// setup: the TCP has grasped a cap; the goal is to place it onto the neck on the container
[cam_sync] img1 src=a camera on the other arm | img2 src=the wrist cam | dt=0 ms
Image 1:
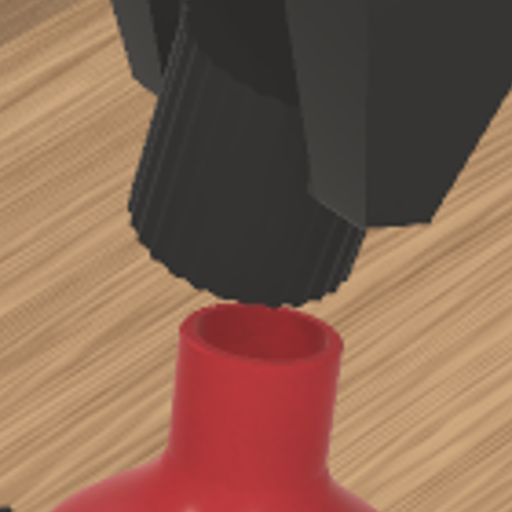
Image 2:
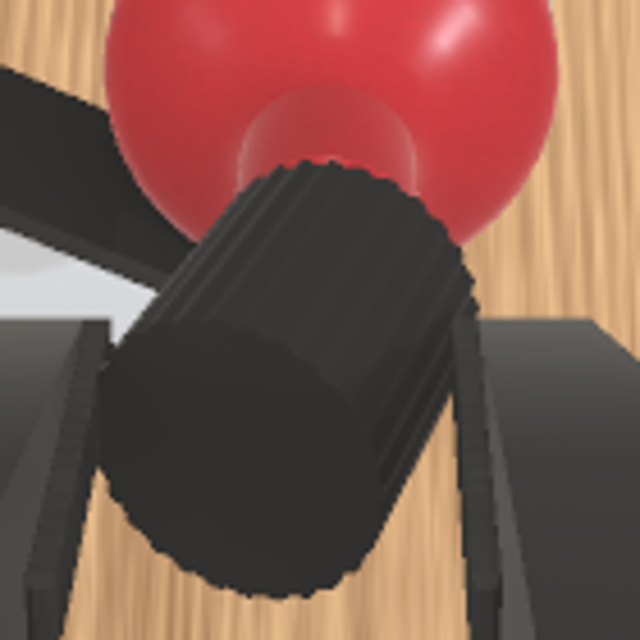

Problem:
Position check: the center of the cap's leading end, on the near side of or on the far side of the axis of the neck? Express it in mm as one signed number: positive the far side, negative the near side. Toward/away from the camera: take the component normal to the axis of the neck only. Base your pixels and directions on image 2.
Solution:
-2.1
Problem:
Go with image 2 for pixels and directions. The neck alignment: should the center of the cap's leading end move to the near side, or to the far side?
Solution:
far side
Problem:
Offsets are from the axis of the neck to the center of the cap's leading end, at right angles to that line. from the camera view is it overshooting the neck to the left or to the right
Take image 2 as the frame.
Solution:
to the right
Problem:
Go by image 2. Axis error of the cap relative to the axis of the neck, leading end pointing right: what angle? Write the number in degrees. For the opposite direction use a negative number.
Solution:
20
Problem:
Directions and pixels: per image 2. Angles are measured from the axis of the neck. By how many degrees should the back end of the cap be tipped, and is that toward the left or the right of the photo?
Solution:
20°, toward the right.
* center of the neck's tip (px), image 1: [262, 332]
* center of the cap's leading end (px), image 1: [241, 228]
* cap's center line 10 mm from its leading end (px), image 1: [277, 126]
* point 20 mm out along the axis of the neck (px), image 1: [290, 89]
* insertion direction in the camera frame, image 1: [-0.10, 0.94, 0.32]
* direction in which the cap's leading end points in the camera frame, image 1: [-0.25, 0.77, 0.59]
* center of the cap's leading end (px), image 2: [344, 287]
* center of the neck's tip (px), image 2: [325, 243]
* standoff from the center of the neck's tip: 8.4 mm
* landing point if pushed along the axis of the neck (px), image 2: [345, 217]
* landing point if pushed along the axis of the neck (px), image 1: [230, 328]
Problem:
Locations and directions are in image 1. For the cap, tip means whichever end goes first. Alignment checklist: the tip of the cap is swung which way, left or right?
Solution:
left
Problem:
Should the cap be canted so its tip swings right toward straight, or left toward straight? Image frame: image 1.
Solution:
Right
